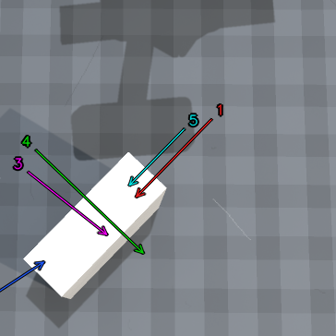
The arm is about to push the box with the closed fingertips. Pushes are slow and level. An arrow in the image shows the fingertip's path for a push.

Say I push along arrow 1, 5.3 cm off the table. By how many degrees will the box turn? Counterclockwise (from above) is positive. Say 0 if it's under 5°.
0
